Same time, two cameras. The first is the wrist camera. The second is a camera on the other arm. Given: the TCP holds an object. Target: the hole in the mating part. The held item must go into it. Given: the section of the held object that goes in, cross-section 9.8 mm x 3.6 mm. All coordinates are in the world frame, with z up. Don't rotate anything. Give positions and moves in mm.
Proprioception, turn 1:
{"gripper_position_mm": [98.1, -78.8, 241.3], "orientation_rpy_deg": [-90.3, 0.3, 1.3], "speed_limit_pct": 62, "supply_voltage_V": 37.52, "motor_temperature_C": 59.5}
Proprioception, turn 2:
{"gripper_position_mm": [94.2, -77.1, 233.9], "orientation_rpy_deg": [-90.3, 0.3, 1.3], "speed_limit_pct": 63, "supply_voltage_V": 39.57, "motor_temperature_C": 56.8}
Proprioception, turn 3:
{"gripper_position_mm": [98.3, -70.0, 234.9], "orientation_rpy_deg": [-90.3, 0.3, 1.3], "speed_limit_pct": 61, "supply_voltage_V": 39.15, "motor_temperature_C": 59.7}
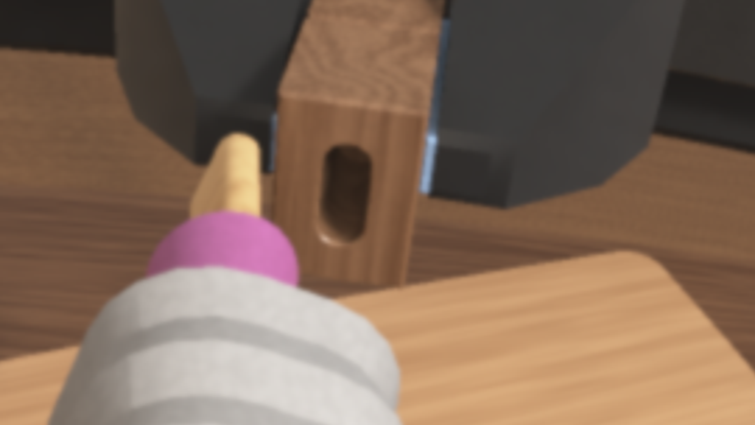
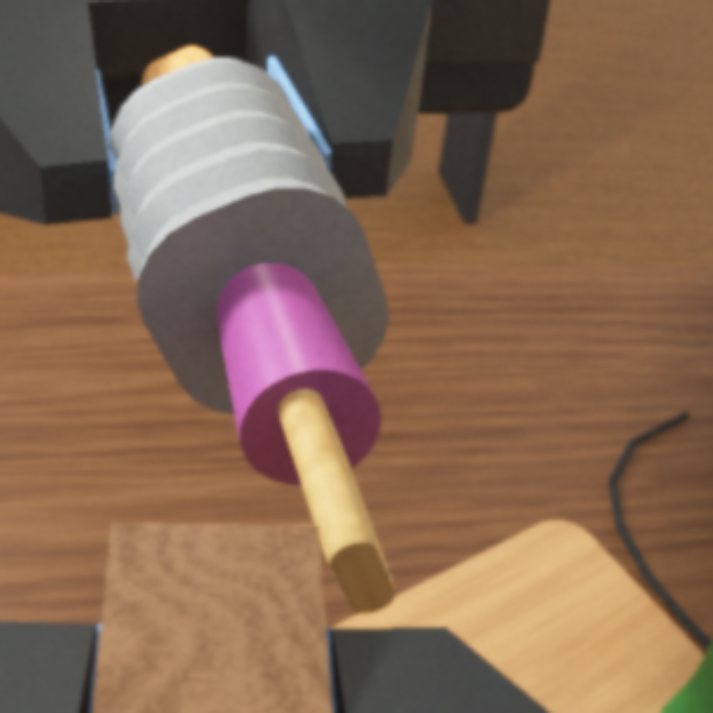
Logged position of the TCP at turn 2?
[94.2, -77.1, 233.9]
